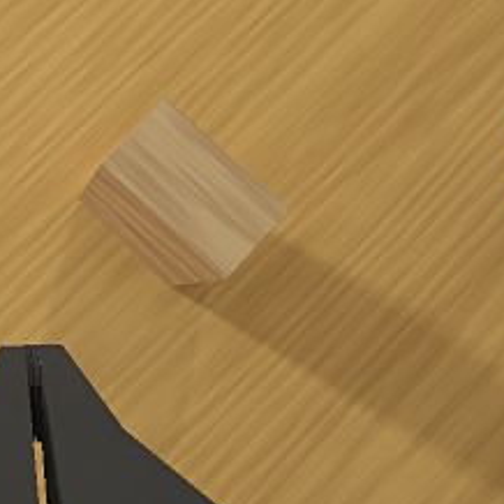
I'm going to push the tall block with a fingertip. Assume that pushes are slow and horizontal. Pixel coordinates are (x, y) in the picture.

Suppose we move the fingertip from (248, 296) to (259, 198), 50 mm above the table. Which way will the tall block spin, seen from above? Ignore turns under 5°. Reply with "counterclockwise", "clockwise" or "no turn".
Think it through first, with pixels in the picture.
In the picture, it goes mostly up.
The center of mass is at (167, 203). Projected to the push's height, it's at (176, 198).
The push's line passes right of the center of mass.
Pushing up, right of the center of mass, turns it counterclockwise.
Answer: counterclockwise
